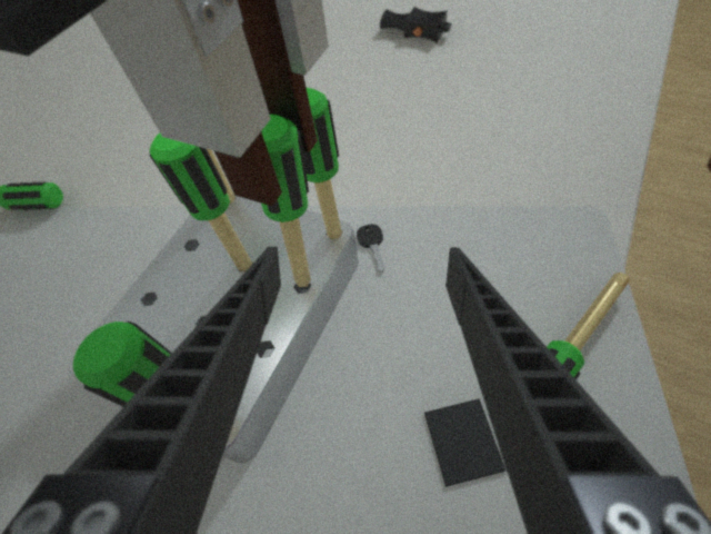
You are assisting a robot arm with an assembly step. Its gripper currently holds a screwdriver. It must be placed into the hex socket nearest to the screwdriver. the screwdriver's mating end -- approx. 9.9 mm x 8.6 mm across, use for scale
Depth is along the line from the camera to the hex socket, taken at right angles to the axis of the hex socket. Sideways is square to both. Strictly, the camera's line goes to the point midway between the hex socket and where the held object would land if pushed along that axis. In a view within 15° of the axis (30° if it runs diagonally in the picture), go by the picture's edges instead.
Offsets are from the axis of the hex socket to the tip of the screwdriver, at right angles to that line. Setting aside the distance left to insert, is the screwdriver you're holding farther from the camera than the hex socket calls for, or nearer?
Farther
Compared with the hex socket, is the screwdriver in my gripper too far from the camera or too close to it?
It's too far from the camera.
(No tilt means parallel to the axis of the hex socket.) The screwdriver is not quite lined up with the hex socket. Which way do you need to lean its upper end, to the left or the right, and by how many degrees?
To the left, 5°
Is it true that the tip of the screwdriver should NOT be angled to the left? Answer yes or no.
yes
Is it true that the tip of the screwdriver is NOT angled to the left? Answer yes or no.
no
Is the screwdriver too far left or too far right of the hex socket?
right
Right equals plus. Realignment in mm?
-1.4 mm
